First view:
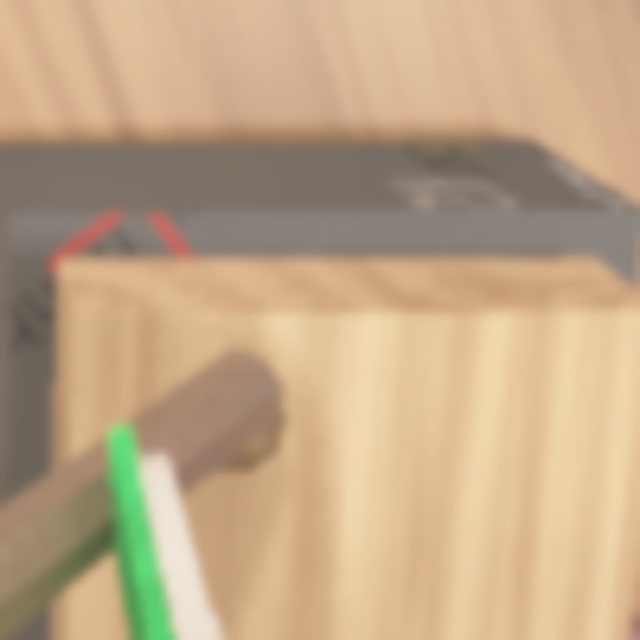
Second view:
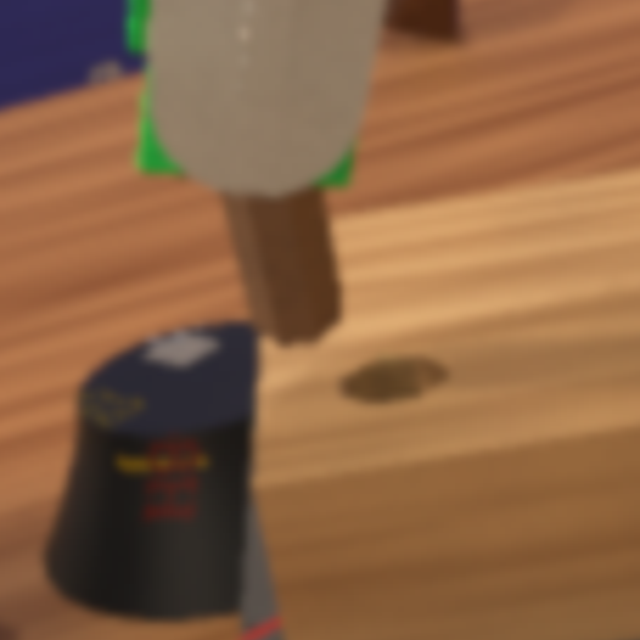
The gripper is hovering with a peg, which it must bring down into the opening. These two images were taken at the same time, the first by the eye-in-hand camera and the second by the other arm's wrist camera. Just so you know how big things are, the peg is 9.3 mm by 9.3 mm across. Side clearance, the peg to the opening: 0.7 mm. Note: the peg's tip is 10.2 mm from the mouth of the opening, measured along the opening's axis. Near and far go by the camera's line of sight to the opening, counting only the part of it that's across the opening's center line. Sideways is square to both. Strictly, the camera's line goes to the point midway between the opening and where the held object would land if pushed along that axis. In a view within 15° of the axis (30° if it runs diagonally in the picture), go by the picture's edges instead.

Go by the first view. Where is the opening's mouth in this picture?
(237, 431)

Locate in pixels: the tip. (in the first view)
(243, 391)

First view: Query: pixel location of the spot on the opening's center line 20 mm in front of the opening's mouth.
(268, 496)

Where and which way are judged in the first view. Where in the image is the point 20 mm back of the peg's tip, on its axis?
(161, 452)

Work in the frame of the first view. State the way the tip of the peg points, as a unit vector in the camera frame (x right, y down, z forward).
[0.57, -0.28, 0.77]

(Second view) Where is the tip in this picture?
(297, 307)

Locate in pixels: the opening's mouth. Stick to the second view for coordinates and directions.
(394, 378)

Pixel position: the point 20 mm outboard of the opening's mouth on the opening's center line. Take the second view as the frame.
(362, 200)

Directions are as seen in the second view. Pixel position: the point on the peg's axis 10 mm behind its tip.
(286, 252)

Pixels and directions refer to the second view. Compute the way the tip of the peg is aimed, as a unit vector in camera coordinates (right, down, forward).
[0.05, 0.59, 0.80]

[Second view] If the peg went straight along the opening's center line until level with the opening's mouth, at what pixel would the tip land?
(314, 396)

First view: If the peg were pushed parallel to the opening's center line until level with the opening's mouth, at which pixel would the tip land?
(228, 362)

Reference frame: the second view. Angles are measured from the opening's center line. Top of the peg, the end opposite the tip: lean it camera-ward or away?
Away

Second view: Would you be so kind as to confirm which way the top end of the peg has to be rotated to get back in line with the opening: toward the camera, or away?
Away

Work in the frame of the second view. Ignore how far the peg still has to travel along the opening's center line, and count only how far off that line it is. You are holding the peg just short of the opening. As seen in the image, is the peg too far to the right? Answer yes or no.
No

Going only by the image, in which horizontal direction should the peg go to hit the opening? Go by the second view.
Rightward

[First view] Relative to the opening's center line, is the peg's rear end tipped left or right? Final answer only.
Left

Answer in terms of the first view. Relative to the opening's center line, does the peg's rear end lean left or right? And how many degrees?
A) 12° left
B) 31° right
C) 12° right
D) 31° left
D
